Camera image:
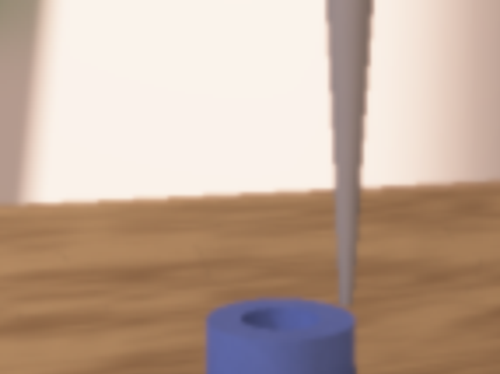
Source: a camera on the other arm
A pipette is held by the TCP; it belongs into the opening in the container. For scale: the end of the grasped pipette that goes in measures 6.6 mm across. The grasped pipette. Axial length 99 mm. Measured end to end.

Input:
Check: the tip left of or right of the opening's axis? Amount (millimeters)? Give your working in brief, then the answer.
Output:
Tip at (346, 304), opening at (280, 318)
Gap along the axis ≈ 0.2 mm
Pushed straight in, it lands at (346, 307)
Its miss has a component of 65.9 px right
Scale that way ≈ 9.95 px/mm
Offset = 65.9 / 9.95 = 6.6 mm
Answer: 6.6 mm right
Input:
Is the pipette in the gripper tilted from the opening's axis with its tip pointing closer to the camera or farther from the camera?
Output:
Closer
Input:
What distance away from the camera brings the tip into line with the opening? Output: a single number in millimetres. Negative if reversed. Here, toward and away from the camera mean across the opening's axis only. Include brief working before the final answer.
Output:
Tip at (346, 304), opening at (280, 318)
Gap along the axis ≈ 0.2 mm
Pushed straight in, it lands at (346, 307)
Its miss has a component of 11.5 px farther from the camera
Scale that way ≈ 2.77 px/mm
Offset = 11.5 / 2.77 = 4.2 mm
Answer: -4.2
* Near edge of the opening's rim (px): (279, 329)
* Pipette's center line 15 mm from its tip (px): (348, 145)
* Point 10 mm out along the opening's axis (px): (280, 207)
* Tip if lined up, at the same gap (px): (280, 315)
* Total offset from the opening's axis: 7.8 mm
